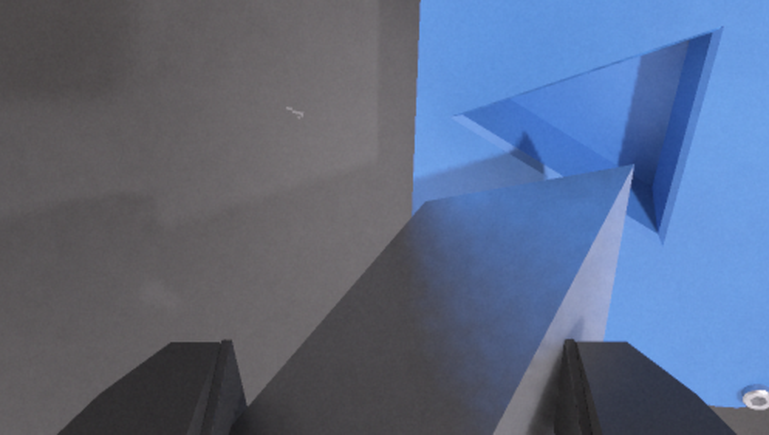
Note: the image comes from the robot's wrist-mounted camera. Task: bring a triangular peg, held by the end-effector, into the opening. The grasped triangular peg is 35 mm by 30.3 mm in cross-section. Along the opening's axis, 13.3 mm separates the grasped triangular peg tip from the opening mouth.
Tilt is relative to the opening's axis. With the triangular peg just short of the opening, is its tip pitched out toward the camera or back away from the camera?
Back away from the camera
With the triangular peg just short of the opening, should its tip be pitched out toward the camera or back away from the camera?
Out toward the camera
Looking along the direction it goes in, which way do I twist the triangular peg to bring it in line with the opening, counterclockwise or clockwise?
Twist it 2° clockwise.
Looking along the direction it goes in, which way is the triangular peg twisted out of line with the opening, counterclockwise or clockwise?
It's twisted 2° counterclockwise out of line.
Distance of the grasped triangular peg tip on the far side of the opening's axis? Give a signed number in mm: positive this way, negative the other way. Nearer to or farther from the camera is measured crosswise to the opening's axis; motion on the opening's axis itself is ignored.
8.8
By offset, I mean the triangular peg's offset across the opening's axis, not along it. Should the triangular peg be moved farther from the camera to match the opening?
No
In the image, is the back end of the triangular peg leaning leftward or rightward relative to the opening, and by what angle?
Leftward, 18°
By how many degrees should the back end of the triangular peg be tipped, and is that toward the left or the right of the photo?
18°, toward the right.
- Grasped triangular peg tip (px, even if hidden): (550, 238)
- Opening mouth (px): (608, 136)
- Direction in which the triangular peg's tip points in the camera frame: [0.49, -0.40, 0.78]
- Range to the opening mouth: 12.9 cm
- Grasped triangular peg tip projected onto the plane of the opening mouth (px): (552, 180)
